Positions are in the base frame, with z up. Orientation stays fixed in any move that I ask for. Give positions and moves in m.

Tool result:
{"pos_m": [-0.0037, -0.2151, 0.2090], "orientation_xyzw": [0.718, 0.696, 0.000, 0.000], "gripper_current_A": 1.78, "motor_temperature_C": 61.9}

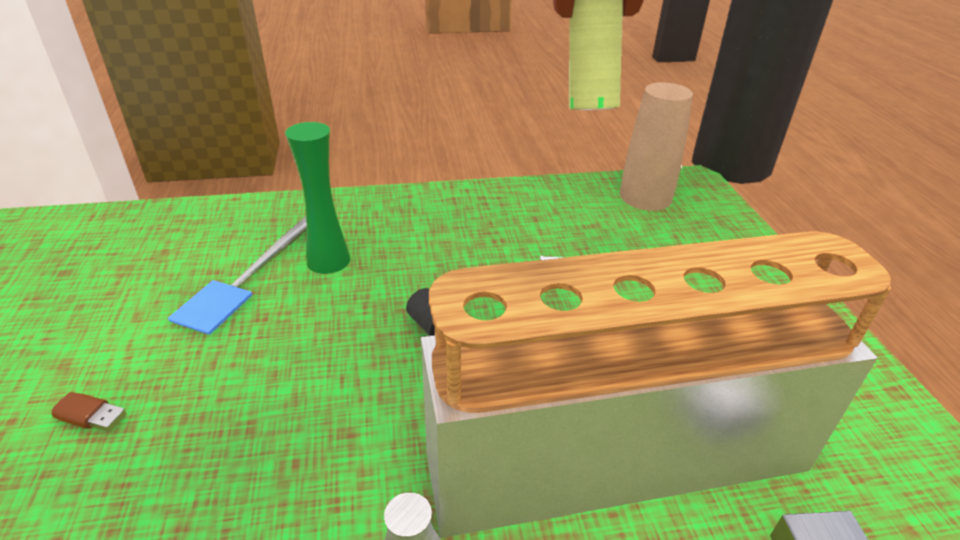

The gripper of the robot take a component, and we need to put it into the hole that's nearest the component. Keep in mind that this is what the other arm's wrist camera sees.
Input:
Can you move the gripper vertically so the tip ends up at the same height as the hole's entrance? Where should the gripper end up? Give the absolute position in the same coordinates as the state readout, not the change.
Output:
[-0.0037, -0.2151, 0.1373]
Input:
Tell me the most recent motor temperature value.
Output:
61.9 C
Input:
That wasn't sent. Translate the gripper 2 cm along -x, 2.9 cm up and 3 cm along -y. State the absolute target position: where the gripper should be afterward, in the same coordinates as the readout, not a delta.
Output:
[-0.0237, -0.2451, 0.2380]
